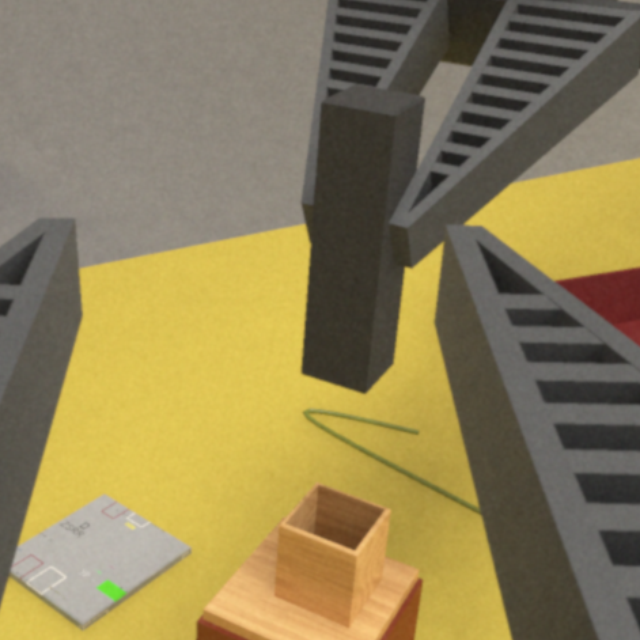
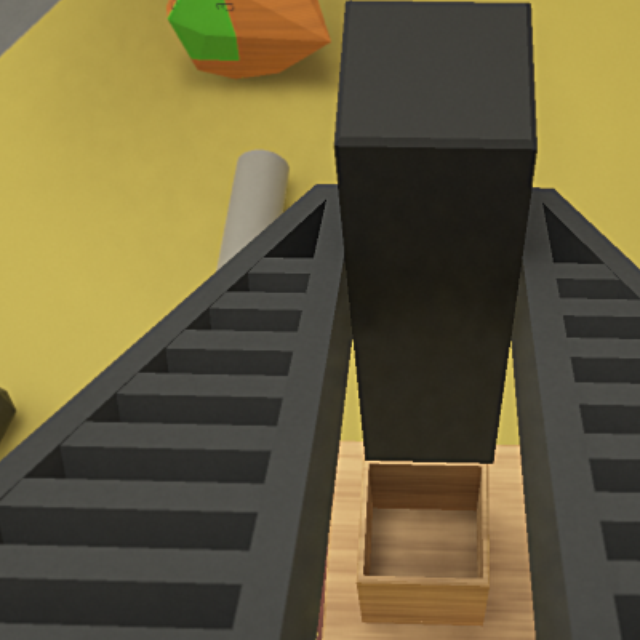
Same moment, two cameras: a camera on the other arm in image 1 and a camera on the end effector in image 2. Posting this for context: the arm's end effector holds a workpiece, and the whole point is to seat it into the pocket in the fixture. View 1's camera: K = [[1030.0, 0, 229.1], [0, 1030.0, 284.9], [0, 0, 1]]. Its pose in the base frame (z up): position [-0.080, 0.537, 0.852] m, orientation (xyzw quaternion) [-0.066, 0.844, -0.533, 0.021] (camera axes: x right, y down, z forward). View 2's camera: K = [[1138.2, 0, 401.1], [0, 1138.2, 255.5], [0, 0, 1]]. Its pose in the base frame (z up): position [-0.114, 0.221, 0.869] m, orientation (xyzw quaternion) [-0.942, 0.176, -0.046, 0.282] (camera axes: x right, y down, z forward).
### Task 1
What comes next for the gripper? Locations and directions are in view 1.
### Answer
It's lined up and straight, so push it straight in.
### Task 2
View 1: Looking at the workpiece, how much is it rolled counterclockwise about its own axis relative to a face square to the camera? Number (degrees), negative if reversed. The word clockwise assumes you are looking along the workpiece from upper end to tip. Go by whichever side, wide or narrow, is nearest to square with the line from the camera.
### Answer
-22
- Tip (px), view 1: (347, 370)
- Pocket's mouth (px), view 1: (335, 516)
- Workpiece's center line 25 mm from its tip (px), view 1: (355, 287)
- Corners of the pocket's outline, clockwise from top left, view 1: (318, 484), (385, 509), (354, 551), (284, 523)
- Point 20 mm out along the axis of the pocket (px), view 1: (341, 459)
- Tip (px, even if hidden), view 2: (430, 405)
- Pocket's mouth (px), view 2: (424, 519)
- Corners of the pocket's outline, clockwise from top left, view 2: (368, 463), (482, 466), (483, 578), (363, 575)
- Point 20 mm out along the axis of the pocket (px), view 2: (424, 478)
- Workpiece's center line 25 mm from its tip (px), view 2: (431, 324)
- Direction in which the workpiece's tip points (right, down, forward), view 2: [0.01, 0.55, 0.84]
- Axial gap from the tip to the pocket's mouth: 49.0 mm
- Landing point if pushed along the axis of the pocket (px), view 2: (428, 519)
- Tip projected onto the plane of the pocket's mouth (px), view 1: (333, 515)
